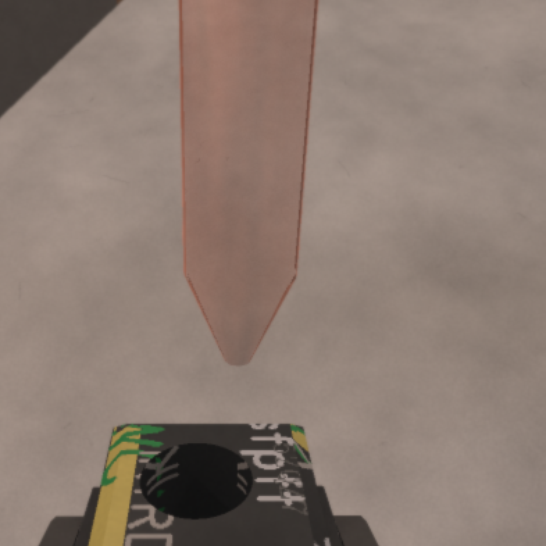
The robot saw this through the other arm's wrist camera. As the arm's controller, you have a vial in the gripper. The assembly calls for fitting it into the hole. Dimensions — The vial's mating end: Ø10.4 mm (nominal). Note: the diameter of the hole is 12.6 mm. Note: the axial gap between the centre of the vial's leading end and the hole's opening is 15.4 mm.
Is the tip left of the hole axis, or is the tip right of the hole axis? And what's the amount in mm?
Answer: Right, 4.3 mm
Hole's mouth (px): (196, 478)
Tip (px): (237, 359)
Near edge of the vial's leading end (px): (237, 365)
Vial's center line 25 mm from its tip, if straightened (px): (244, 87)
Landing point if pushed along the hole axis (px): (234, 478)
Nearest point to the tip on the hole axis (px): (194, 358)
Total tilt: 0.3°
